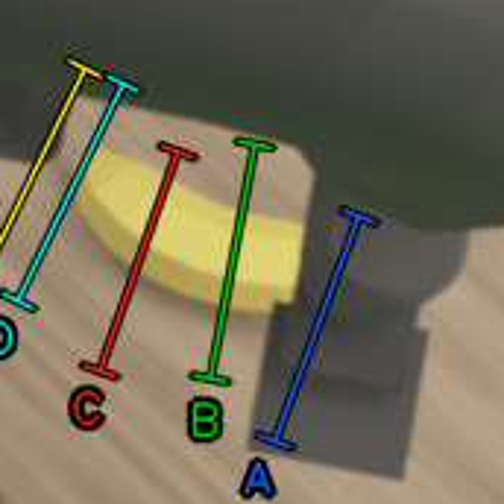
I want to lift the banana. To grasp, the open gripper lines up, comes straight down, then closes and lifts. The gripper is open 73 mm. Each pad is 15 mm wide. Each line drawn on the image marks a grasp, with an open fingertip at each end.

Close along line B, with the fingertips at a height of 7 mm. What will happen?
It's held firmly, and lifts cleanly.
